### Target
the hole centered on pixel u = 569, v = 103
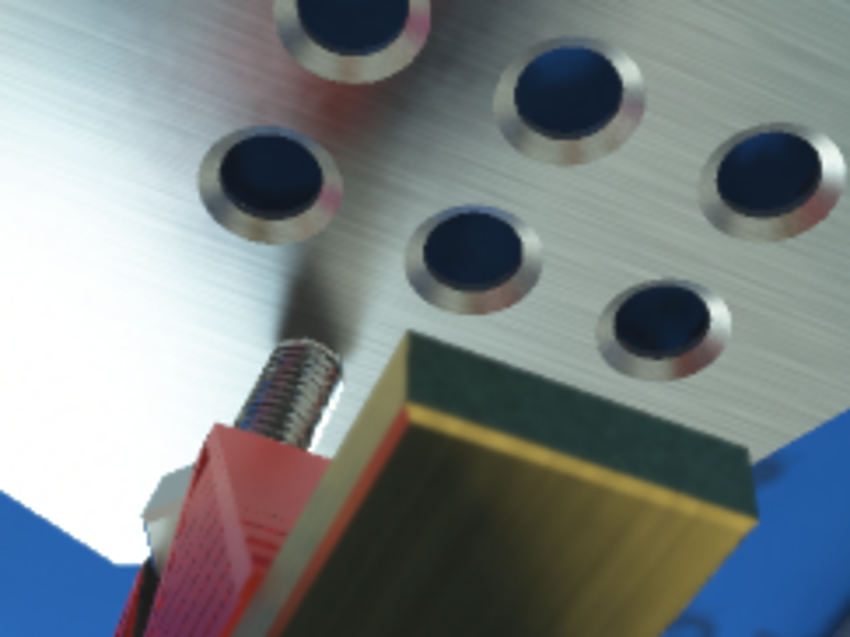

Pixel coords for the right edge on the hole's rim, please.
(624, 103)

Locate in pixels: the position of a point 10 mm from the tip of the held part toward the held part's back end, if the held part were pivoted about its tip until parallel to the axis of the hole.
(302, 438)

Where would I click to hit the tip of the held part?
(308, 368)

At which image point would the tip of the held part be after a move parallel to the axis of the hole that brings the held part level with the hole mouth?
(309, 360)

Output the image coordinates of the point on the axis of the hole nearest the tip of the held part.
(569, 110)

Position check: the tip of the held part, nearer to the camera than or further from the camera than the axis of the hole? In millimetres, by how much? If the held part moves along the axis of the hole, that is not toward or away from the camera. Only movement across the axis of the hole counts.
Further, 30.1 mm

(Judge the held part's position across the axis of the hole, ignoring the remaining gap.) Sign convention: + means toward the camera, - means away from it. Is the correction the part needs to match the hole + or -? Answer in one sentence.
The correction is +.

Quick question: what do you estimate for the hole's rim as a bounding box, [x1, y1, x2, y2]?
[514, 55, 624, 148]

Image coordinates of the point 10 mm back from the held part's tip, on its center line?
(275, 431)

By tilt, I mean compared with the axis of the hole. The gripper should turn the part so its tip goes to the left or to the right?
So the tip goes to the left.

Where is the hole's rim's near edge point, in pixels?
(573, 55)

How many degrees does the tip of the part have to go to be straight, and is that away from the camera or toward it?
4°, toward the camera

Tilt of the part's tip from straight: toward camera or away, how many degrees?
Away, 4°
